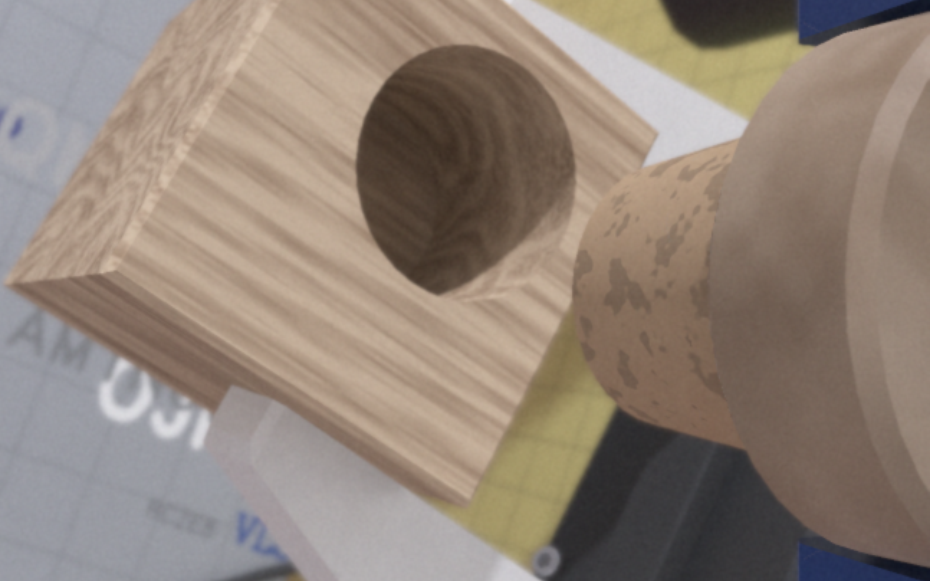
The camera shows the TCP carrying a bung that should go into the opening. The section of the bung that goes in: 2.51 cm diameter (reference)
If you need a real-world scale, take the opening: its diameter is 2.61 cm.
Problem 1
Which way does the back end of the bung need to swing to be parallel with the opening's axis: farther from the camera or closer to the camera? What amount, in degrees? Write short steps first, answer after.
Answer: If it were straight, the bung would be seen about 43° from end-on
It's seen about 47° from end-on
Its back end leans 47 - 43 = 4° farther from the camera, so its leading end points closer to the camera
Final answer: closer, 4°

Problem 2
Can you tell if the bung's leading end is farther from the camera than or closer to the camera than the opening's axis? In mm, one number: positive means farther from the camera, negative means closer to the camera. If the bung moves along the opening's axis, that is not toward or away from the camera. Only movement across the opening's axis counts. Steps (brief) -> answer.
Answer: Leading end at x=674, y=294, opening at x=470, y=173
Gap along the axis ≈ 21.9 mm
Pushed straight in, it lands at x=517, y=296
Its miss has a component of 34.6 px farther from the camera
Scale that way ≈ 8.27 px/mm
Offset = 34.6 / 8.27 = 4.2 mm
Final answer: 4.2
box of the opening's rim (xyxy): [356, 44, 575, 301]
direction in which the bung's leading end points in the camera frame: [-0.41, 0.00, 0.91]
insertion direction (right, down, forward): [-0.36, 0.00, 0.93]
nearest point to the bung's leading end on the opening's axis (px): x=621, y=142
